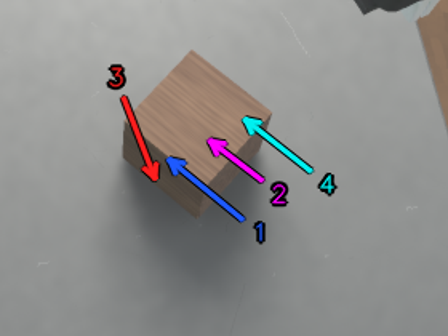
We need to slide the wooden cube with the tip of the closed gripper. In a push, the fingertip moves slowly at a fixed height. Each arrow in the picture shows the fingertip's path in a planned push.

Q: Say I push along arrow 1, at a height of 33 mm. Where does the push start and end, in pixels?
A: From (242, 219) to (169, 160)

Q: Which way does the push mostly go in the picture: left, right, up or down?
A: left

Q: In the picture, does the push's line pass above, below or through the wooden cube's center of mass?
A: Below it

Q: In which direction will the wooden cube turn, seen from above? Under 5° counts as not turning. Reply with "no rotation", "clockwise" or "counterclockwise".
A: clockwise
